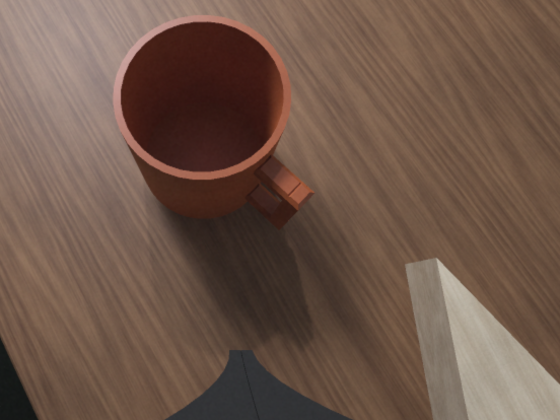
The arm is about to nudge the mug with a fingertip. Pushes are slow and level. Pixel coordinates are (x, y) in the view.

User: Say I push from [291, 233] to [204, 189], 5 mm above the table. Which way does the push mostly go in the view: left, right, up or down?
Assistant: left

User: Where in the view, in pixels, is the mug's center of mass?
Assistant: [210, 143]

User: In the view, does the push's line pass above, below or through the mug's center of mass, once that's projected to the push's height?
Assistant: Below it

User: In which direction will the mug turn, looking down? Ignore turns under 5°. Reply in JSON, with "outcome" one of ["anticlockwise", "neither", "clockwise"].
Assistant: {"outcome": "clockwise"}
